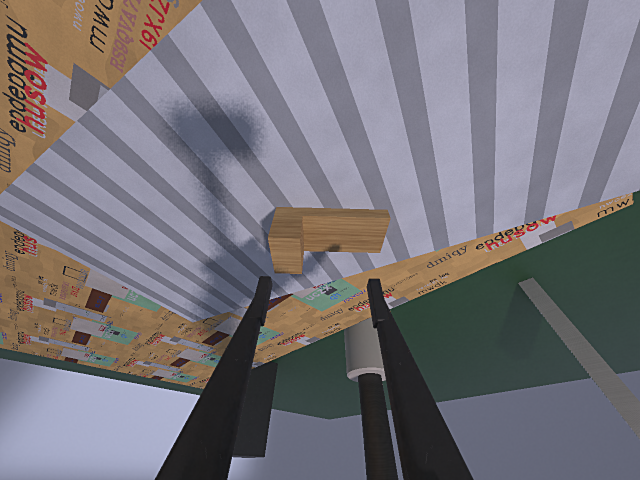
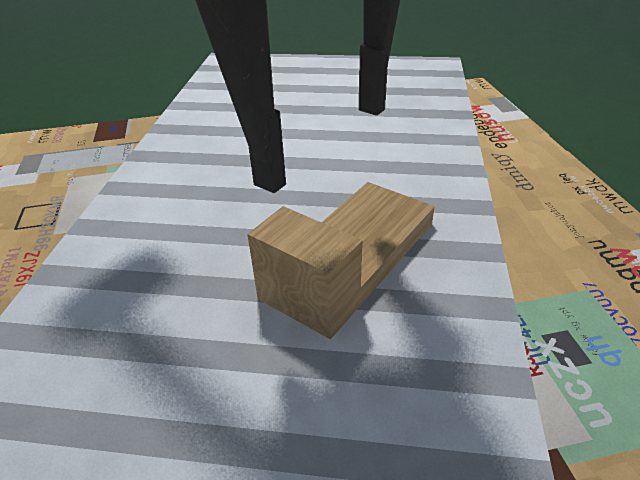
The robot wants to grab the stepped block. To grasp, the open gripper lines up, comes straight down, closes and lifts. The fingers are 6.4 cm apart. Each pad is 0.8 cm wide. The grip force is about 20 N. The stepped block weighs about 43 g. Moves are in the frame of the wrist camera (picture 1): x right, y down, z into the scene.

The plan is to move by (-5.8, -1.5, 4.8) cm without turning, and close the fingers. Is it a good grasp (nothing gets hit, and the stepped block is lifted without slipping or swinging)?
No

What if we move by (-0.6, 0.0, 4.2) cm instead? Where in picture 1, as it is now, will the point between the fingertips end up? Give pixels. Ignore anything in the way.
(312, 272)

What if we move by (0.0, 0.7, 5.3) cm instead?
(319, 277)

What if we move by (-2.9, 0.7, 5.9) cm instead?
(289, 277)
